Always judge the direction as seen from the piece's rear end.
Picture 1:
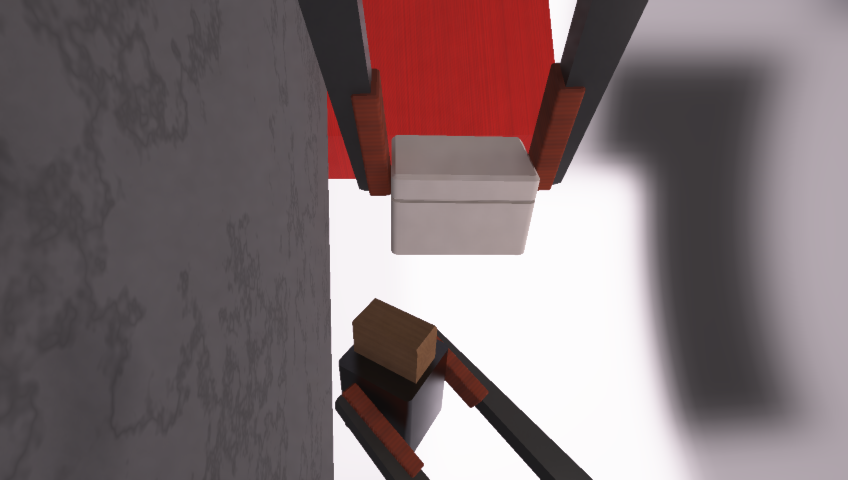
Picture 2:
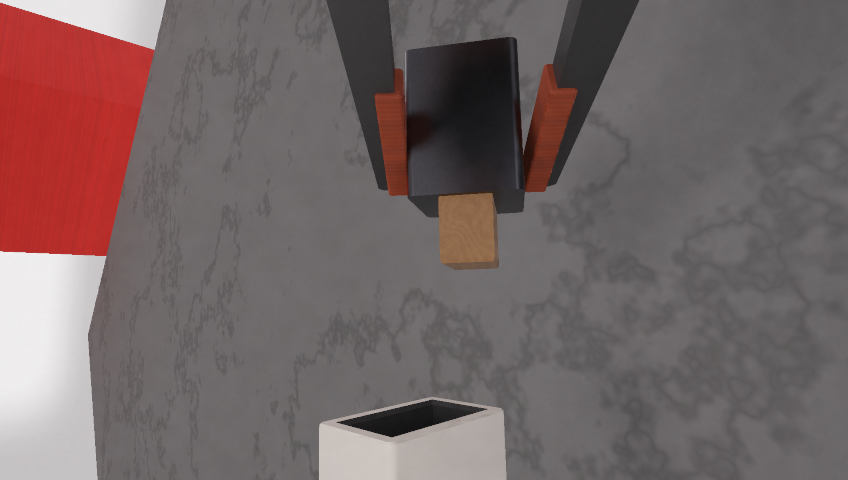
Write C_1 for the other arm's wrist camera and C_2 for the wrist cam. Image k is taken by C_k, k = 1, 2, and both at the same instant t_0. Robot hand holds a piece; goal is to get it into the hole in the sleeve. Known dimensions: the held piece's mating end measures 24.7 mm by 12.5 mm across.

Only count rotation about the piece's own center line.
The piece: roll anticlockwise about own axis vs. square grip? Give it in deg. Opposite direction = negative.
-10
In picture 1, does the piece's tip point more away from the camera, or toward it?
Toward
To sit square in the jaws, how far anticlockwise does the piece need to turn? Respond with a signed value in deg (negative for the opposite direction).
10
